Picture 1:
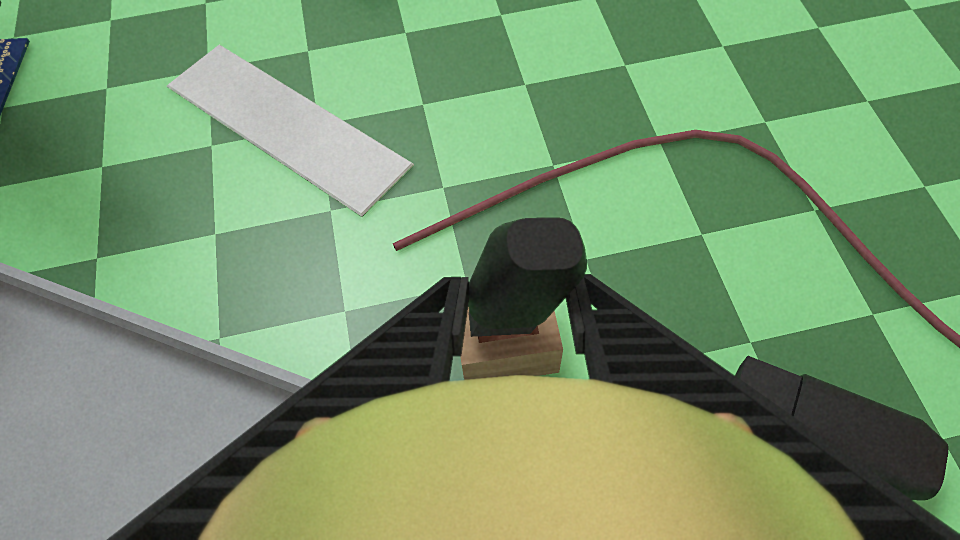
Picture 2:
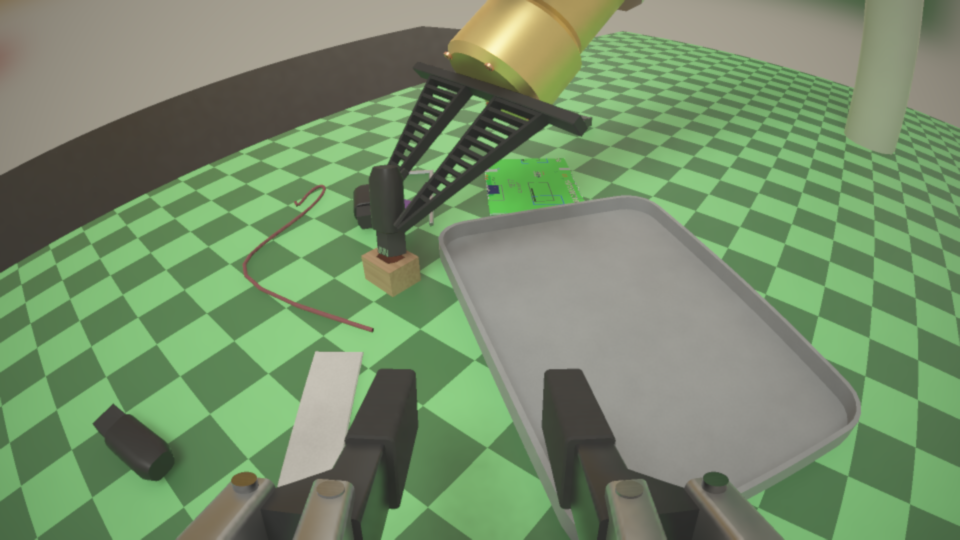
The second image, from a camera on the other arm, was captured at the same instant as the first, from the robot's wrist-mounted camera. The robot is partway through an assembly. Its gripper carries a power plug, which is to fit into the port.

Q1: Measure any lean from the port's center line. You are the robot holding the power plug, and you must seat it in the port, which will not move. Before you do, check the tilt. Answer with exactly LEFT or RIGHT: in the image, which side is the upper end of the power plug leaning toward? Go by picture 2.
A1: RIGHT
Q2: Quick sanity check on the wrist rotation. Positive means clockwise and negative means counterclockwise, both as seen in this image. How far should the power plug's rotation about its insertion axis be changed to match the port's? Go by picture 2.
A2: -2.6°
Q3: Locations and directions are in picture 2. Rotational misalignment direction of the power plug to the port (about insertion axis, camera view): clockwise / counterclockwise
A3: clockwise
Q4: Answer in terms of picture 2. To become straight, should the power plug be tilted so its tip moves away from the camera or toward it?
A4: It should be tilted so its tip moves away from the camera.
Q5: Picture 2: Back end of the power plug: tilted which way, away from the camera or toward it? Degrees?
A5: Away from the camera, 14.1°
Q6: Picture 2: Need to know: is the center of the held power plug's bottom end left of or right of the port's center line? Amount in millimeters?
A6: 1.0 mm right
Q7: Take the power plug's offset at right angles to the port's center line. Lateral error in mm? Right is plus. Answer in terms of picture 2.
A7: 1.0 mm
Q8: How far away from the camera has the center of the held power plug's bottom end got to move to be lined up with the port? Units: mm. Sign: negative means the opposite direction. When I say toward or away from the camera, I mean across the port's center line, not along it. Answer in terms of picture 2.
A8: +1.4
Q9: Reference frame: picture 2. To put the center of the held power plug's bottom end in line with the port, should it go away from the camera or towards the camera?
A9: away
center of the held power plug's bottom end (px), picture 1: [498, 315]
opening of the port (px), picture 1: [505, 319]
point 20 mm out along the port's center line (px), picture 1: [505, 279]
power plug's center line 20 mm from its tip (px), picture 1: [515, 288]
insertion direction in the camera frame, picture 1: [0.04, 0.49, 0.87]
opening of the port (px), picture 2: [389, 256]
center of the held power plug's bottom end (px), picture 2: [390, 252]
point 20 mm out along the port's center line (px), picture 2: [384, 223]
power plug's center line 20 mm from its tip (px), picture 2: [388, 215]
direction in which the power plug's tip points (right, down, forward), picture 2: [0.02, 0.93, 0.36]
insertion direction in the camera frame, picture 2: [0.02, 0.81, 0.58]
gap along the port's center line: 3.0 mm
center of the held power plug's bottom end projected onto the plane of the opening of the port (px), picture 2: [391, 257]
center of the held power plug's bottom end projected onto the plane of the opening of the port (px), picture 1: [498, 320]
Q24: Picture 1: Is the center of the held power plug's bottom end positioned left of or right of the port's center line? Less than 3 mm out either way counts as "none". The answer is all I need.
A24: none
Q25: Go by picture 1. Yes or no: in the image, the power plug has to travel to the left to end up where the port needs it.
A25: No
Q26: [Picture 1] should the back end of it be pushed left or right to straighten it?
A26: left
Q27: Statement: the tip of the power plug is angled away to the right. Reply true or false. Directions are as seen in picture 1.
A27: false
